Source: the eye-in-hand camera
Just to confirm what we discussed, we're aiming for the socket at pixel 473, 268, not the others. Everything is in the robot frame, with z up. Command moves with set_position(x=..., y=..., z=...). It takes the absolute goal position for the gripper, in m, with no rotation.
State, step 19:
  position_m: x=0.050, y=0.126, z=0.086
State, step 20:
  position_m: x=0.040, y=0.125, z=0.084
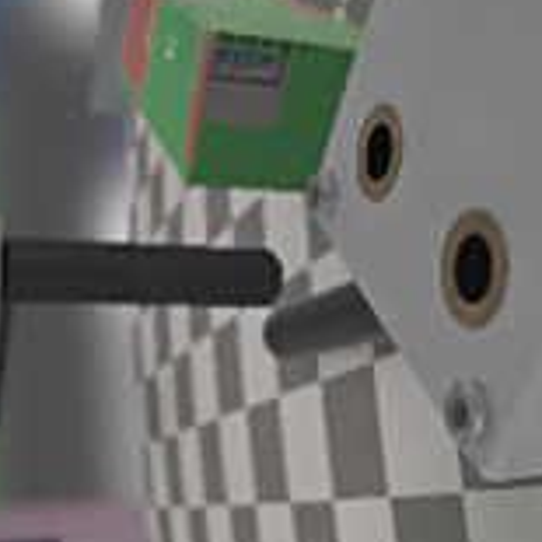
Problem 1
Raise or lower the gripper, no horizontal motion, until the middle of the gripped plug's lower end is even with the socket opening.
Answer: set_position(x=0.040, y=0.125, z=0.073)
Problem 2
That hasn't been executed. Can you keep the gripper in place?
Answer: set_position(x=0.040, y=0.125, z=0.084)
